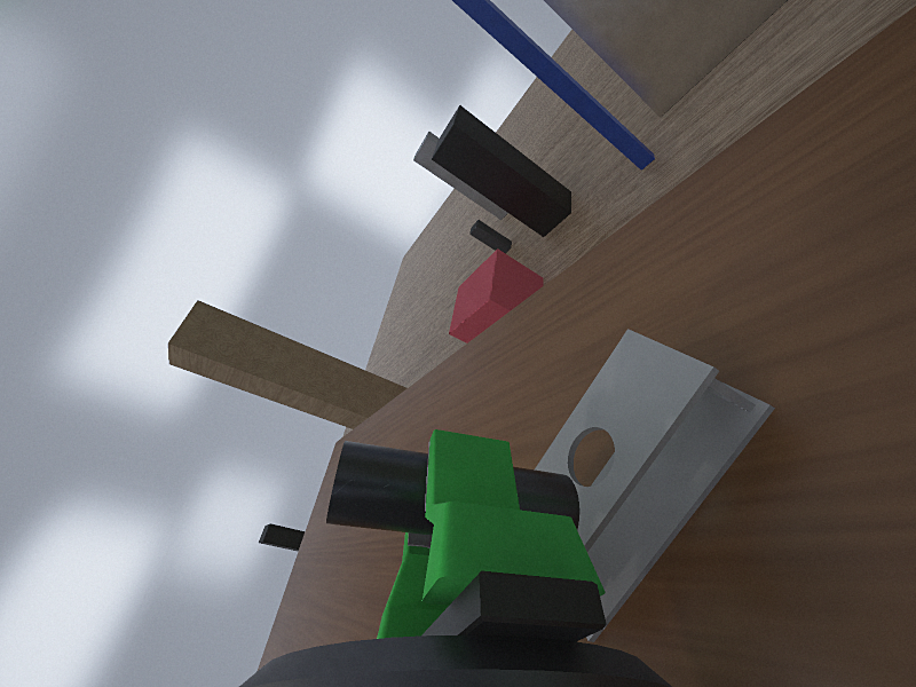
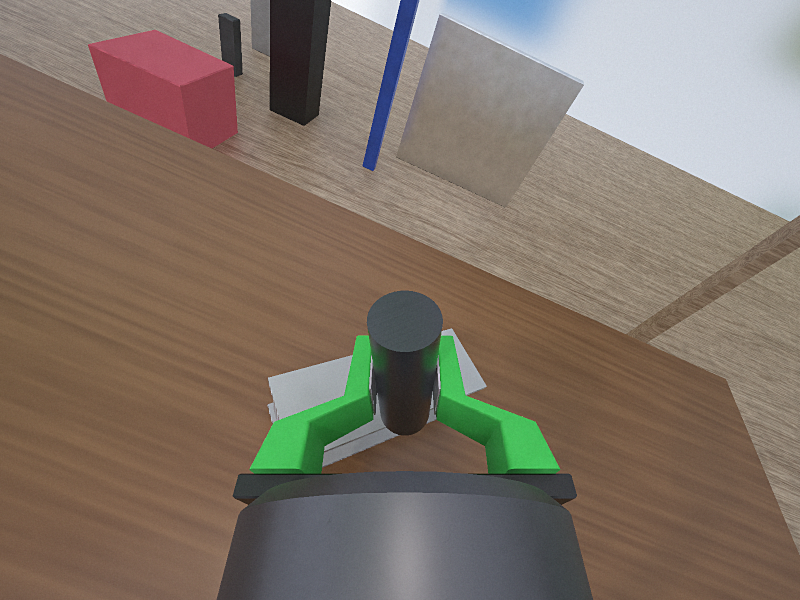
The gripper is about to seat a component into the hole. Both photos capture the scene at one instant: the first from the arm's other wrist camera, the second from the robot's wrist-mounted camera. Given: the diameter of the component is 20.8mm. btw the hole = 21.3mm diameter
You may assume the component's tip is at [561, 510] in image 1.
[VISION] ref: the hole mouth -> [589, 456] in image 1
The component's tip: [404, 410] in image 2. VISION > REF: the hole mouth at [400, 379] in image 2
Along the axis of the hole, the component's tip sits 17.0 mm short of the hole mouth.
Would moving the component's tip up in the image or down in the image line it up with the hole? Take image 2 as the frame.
up
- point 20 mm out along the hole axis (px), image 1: [547, 437]
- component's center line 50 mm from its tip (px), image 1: [393, 488]
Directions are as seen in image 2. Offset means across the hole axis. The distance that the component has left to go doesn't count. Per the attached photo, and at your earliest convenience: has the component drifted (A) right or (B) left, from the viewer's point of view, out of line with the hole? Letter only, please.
B
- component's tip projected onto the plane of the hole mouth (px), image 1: [601, 524]
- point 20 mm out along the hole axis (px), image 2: [412, 360]
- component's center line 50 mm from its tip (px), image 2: [404, 348]
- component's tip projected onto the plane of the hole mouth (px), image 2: [393, 424]
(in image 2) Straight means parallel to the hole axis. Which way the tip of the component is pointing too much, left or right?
It points too much to the right.
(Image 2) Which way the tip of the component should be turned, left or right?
It should be turned to the left.
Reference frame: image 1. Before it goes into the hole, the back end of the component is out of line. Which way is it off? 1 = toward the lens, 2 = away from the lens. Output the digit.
2
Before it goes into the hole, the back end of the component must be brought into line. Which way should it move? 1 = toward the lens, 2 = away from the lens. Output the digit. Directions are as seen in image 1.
1
